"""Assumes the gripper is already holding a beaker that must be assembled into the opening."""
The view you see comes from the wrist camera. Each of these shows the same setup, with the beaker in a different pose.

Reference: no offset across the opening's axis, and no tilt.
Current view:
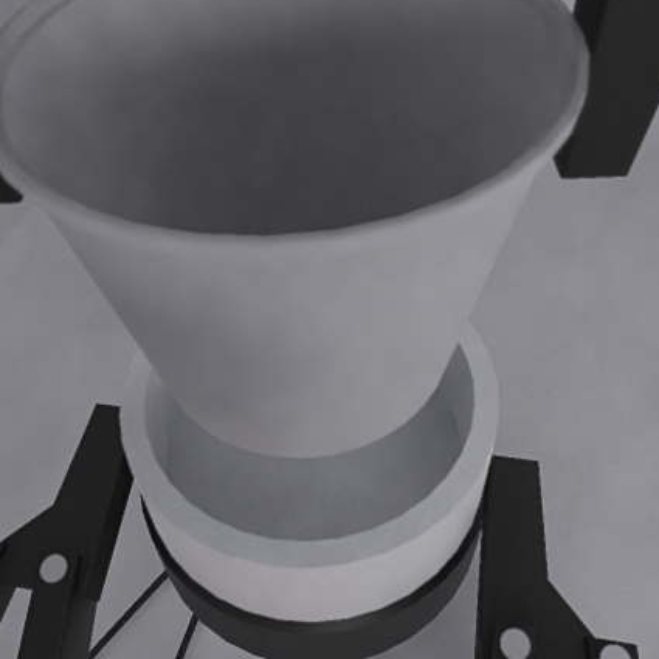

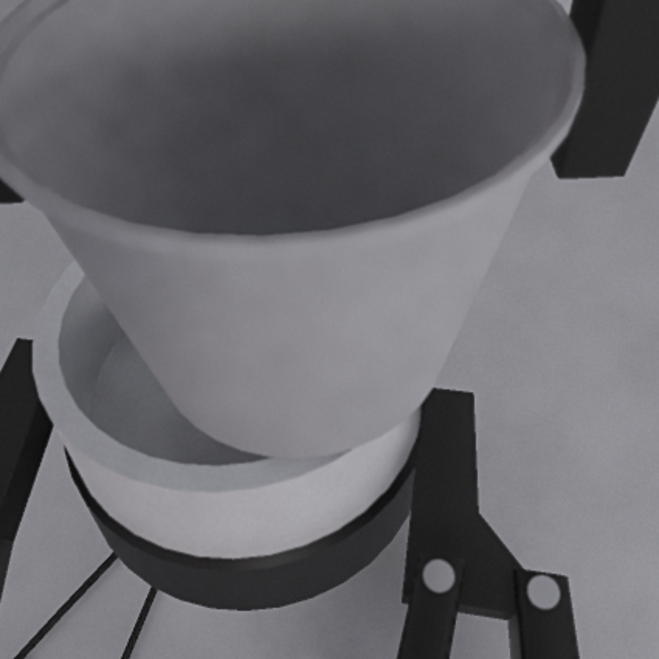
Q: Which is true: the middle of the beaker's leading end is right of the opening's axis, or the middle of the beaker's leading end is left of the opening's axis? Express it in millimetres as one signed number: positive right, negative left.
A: 10.7
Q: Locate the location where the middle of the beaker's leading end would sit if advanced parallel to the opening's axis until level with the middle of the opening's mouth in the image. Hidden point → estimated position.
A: (300, 334)
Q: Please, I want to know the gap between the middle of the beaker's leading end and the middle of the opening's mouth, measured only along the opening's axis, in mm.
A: 0.9 mm

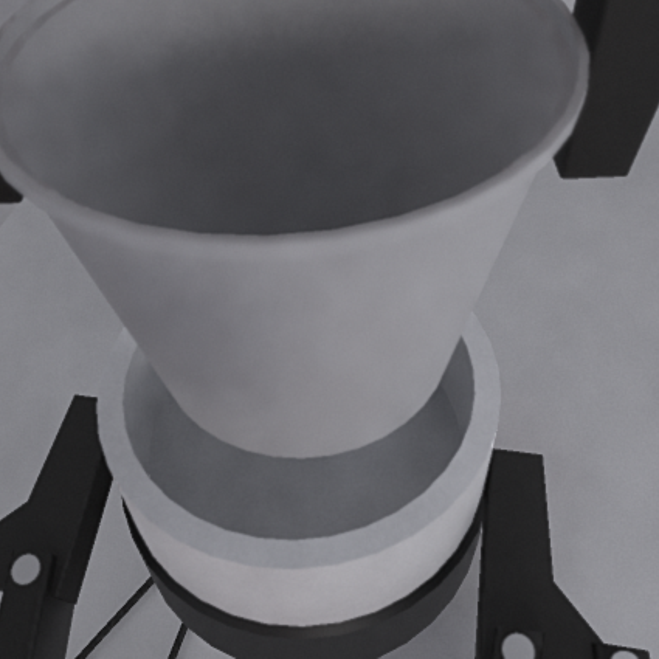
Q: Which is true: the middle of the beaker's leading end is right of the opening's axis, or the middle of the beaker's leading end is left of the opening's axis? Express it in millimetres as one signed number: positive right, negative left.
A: 1.6
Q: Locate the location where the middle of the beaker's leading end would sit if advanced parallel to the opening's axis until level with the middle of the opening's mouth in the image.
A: (306, 357)
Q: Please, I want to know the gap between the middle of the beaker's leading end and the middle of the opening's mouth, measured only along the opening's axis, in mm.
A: 7.0 mm

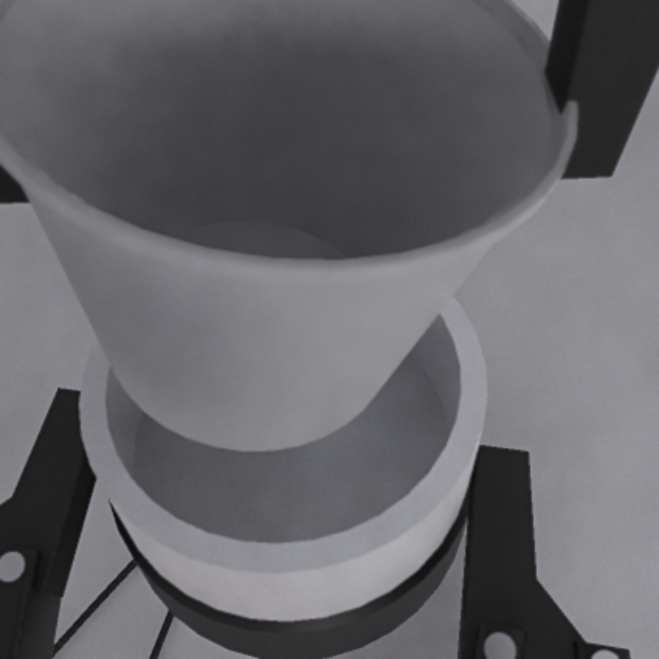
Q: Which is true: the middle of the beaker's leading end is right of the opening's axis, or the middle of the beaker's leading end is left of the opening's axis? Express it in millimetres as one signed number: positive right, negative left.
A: -3.8
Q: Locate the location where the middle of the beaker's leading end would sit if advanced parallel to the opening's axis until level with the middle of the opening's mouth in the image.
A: (256, 341)
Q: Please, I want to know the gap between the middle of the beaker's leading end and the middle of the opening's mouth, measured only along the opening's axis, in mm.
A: 5.6 mm

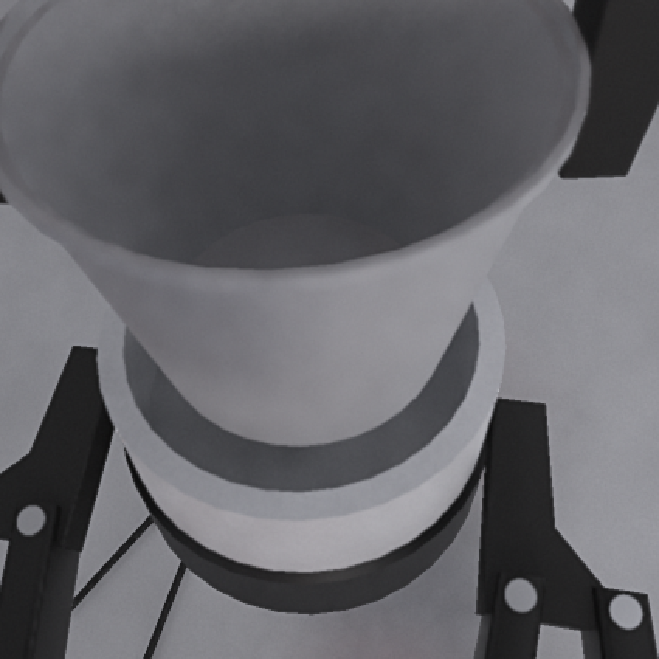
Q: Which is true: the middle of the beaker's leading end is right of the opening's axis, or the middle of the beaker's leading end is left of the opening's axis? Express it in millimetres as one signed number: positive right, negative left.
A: 0.3
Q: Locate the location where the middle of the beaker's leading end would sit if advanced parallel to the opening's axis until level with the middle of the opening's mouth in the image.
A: (302, 317)
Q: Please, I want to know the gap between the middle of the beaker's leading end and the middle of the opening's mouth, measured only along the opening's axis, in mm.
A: 0.2 mm

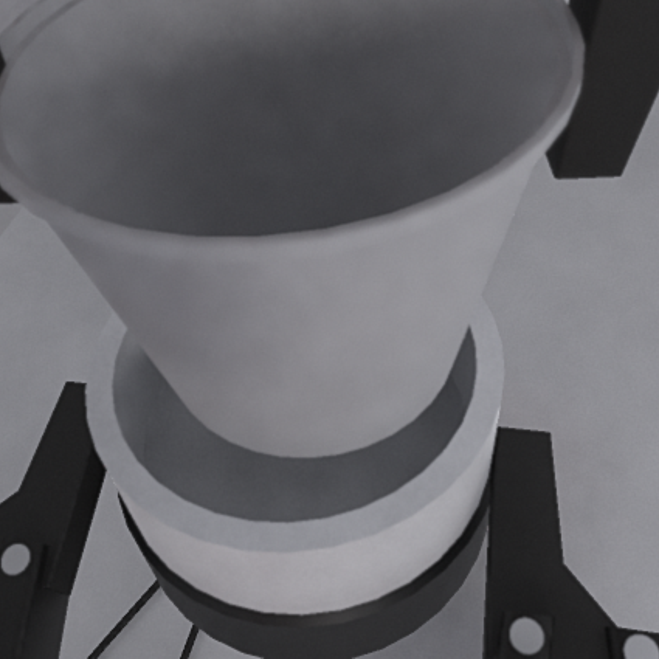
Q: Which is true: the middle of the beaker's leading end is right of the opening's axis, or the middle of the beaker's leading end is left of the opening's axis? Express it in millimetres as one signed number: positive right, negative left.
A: 3.4
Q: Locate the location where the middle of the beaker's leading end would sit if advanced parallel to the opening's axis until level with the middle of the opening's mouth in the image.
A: (311, 333)
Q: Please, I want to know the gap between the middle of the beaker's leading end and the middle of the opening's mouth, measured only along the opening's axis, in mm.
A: 0.8 mm

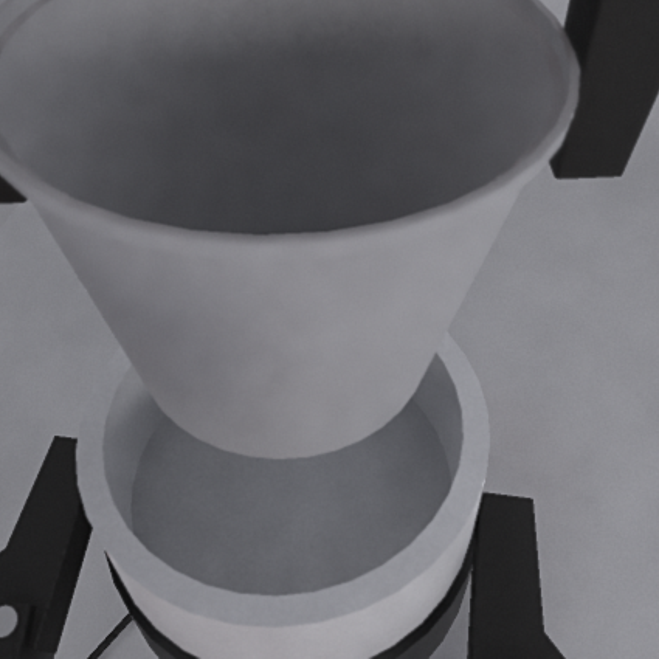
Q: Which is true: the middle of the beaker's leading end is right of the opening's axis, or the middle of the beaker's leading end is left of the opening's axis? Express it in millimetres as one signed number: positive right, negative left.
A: 1.9
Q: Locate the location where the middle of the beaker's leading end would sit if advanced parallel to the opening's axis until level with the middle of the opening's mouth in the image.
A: (288, 366)
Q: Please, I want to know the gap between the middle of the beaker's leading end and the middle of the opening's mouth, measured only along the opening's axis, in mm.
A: 9.3 mm

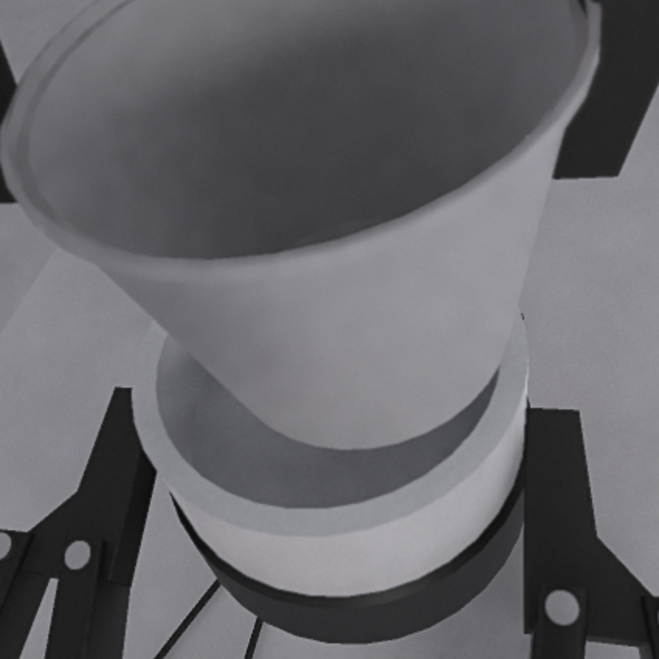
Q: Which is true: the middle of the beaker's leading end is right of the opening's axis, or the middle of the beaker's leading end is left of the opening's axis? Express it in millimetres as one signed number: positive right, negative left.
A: 7.4
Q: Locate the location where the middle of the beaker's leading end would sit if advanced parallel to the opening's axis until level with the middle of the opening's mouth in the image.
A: (366, 337)
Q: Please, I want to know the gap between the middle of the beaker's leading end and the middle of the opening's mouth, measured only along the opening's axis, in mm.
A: 4.5 mm
